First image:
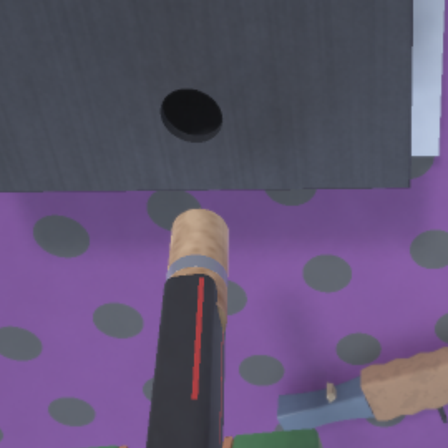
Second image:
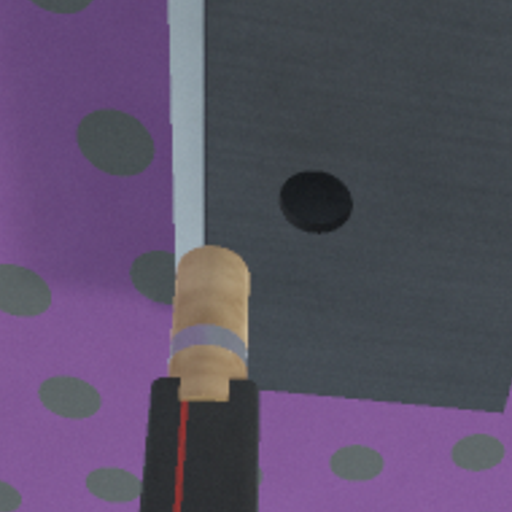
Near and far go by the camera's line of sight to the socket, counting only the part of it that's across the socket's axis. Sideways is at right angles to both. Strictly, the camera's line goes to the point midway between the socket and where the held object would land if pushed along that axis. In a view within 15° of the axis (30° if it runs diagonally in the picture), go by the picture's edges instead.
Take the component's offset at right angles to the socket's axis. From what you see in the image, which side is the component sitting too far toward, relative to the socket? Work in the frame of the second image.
The left
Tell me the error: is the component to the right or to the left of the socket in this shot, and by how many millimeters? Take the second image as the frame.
To the left, 10.7 millimeters
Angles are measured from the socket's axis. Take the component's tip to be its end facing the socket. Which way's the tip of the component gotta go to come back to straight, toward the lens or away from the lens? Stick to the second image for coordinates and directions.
Away
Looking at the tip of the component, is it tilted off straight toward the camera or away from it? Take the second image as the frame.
Toward
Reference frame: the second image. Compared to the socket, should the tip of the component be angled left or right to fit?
Right.
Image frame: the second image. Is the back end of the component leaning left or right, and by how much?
Right, 4.1°
